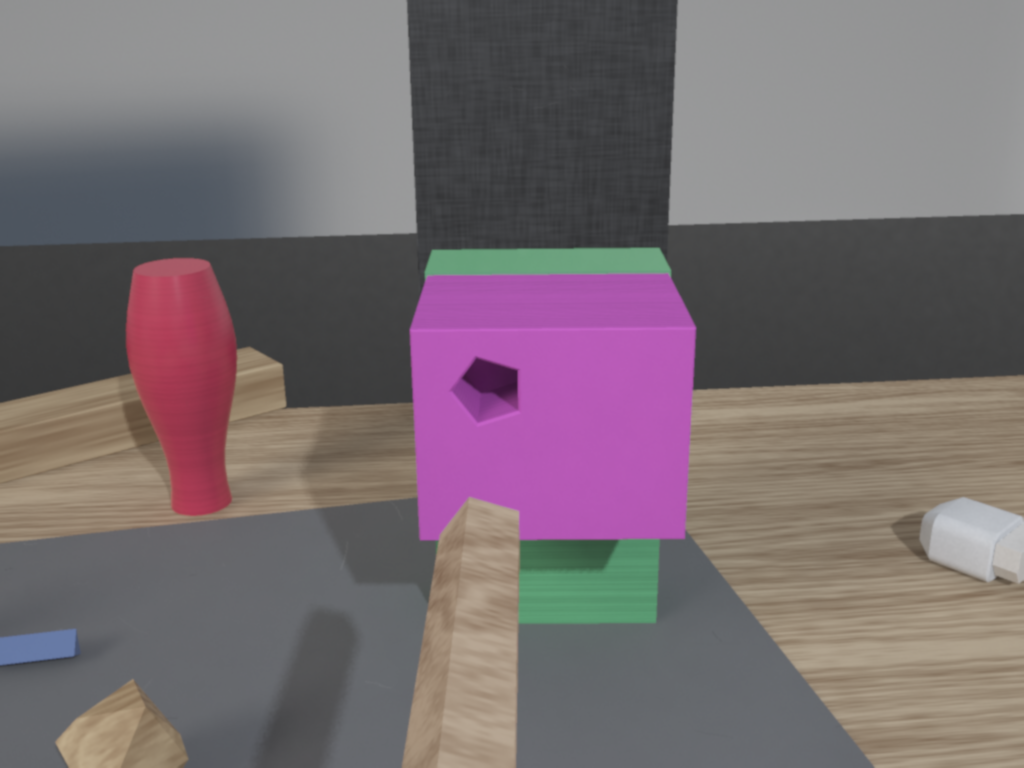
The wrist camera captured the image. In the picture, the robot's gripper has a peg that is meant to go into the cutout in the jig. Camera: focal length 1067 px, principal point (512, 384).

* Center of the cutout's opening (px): (488, 391)
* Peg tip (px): (483, 534)
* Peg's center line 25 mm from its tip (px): (477, 615)
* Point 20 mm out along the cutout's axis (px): (485, 424)
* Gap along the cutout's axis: 75.2 mm
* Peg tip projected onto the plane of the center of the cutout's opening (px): (494, 379)
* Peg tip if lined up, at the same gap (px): (475, 550)
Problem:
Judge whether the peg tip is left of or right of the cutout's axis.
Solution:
Right
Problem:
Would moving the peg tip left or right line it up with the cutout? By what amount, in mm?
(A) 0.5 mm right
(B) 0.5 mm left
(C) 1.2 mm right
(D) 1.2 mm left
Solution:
D
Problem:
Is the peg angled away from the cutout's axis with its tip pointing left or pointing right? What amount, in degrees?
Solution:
0.4 deg right
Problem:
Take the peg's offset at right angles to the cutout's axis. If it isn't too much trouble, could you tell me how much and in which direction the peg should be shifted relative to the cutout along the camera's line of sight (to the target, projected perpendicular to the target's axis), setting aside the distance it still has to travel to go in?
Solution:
3.1 mm away from the camera
